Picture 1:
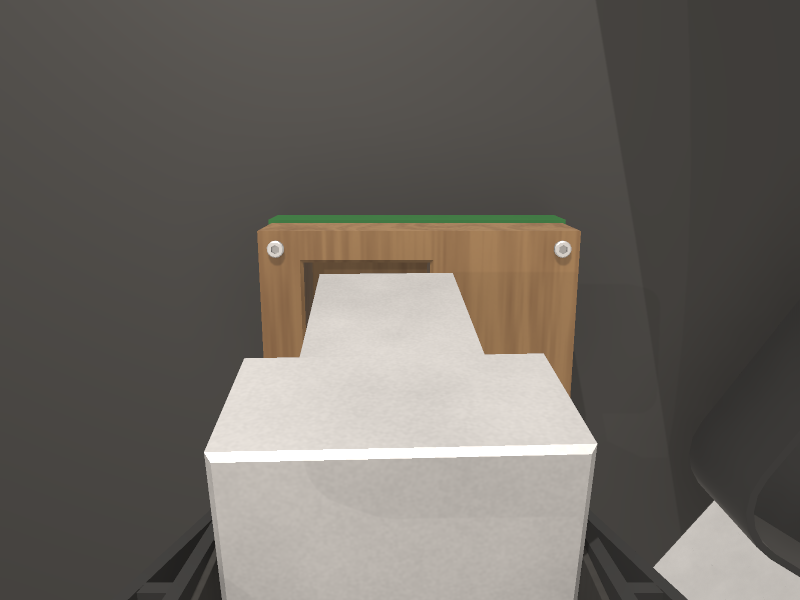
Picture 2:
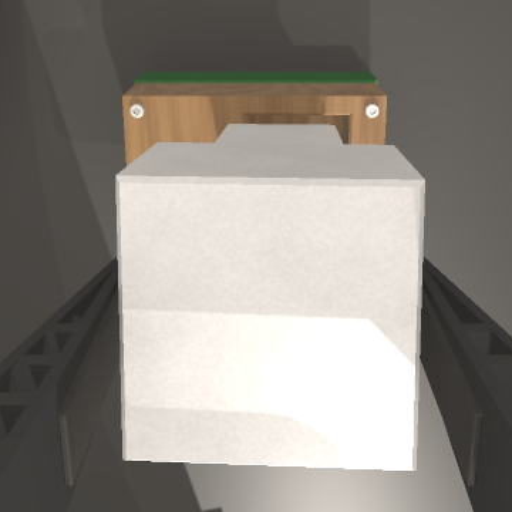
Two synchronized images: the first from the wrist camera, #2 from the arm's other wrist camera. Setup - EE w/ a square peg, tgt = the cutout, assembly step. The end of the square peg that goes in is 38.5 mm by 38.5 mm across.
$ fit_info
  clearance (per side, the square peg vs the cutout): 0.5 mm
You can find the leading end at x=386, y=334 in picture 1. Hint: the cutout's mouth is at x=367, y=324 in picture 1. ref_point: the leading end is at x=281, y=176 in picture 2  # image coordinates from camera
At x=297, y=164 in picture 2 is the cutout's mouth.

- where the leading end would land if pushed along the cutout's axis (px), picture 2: x=280, y=164
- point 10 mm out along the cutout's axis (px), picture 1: x=365, y=333
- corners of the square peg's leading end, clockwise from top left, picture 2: x=228, y=123, x=334, y=124, x=333, y=228, x=228, y=226
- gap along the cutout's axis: 11 mm

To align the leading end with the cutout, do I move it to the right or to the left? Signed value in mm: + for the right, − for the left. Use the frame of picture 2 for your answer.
6

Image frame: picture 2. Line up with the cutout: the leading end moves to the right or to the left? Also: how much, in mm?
6 mm right
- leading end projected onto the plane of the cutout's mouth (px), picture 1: x=387, y=324

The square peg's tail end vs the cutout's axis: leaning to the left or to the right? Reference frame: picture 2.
left
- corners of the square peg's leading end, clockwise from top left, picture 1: x=319, y=274, x=452, y=272, x=448, y=390, x=324, y=392
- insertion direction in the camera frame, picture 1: [0.00, -0.23, 0.97]
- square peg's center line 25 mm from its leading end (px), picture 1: x=389, y=372

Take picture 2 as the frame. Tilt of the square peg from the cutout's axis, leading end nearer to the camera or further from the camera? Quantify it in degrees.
7° further
